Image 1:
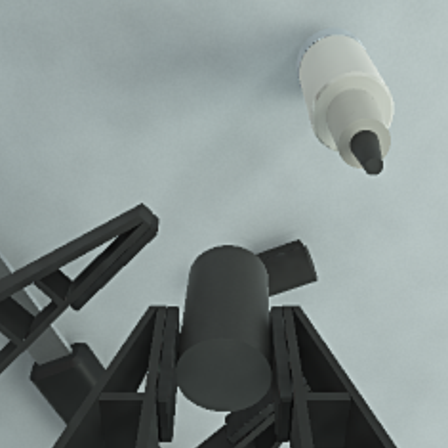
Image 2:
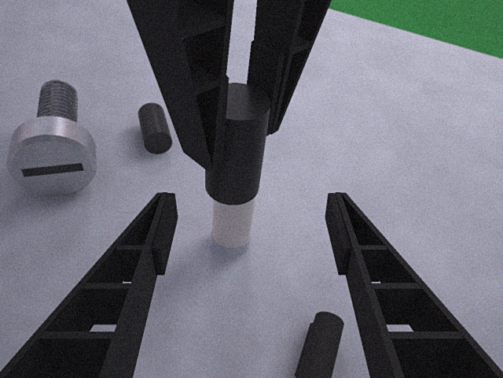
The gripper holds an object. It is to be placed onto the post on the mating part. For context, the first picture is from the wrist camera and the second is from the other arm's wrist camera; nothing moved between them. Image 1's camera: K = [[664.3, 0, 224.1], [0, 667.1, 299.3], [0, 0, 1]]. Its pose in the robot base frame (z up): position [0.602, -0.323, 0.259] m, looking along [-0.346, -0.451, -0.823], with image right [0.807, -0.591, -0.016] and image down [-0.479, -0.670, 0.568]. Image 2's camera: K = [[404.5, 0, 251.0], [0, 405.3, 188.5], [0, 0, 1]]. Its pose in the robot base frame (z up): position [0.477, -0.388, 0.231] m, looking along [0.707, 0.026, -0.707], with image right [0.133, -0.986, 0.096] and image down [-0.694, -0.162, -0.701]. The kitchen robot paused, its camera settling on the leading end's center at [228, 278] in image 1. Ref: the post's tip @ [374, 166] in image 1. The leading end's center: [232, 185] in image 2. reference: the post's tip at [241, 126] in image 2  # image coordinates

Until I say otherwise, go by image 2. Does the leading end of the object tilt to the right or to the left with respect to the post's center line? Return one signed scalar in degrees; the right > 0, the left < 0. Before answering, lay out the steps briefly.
Leading end at [232, 185]
20 mm back along its center line: [236, 130]
If it were straight, that would be at [237, 130]
The difference has a component of 0.9 px to the left
At about 3.93 px/mm, that's 0.9 / 3.93 = 0.2 mm
Its back end leans asin(0.2 / 20) = 1° that way, so its leading end points to the right
Answer: 1
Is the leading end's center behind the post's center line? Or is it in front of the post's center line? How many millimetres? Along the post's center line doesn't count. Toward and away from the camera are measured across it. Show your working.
Image 2: leading end at [232, 185], post at [241, 126]
Image 1: leading end at [228, 278], post at [374, 166]
Let g be the gap along the axis, d the offset away from image 2's camera, and s the offset to the right in image 2
s ≈ -1.3 mm
In image 2 it looks -17.3 mm out along the axis: 0.81 g + 0.59 d = -17.3
In image 1 it looks -33.8 mm across the axis (right is positive): 0.97 d + 0.25 s = -33.8
Solving: g = 3.8 mm, d = -34.5 mm
Answer: In front, 34.5 mm
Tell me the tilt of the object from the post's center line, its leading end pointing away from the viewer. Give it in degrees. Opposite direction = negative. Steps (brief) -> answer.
Leading end at [232, 185]
20 mm back along its center line: [236, 130]
If it were straight, that would be at [237, 130]
The difference has a component of 0.6 px toward the viewer
At about 2.39 px/mm, that's 0.6 / 2.39 = 0.3 mm
Its back end leans asin(0.3 / 20) = 1° that way, so its leading end points away from the viewer
Answer: 1
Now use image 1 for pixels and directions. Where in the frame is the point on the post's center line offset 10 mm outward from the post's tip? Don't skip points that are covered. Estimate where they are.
[383, 190]
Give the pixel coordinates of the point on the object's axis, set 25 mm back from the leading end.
[224, 360]
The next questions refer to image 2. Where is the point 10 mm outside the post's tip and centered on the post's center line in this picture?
[244, 102]
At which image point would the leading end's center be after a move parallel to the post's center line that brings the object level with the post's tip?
[231, 195]
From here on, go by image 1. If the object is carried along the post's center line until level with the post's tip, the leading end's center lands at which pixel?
[228, 268]
